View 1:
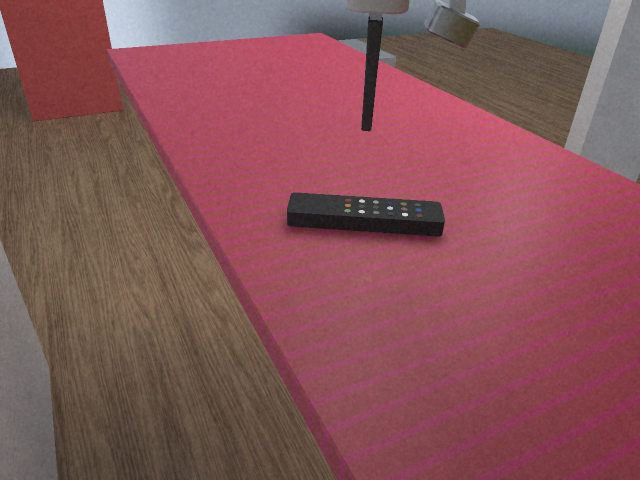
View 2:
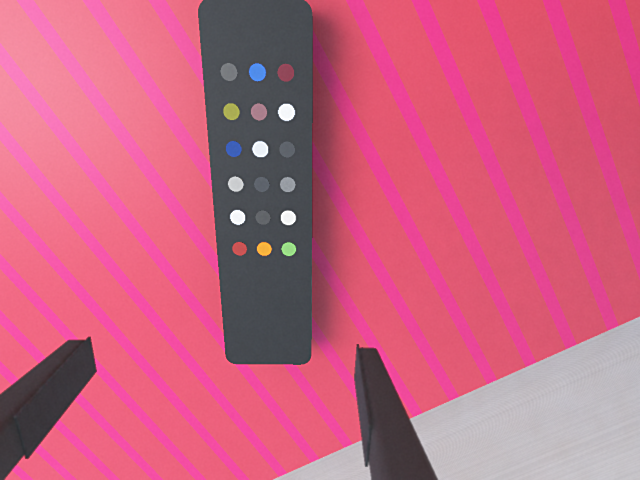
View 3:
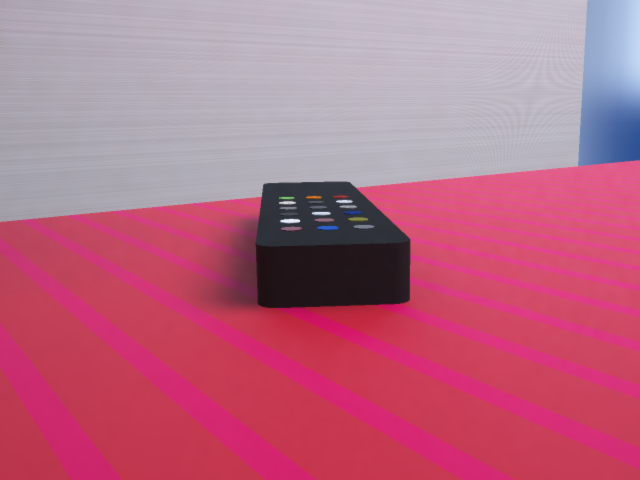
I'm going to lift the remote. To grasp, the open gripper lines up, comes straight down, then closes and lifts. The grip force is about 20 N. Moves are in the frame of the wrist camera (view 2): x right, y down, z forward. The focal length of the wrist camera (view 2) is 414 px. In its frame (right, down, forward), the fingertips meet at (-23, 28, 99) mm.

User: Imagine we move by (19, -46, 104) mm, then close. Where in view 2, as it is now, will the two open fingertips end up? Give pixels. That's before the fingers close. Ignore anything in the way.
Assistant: (248, 201) and (374, 205)

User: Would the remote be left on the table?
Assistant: Yes

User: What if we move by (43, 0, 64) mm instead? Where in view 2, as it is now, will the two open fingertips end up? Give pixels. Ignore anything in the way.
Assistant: (292, 309) and (450, 313)
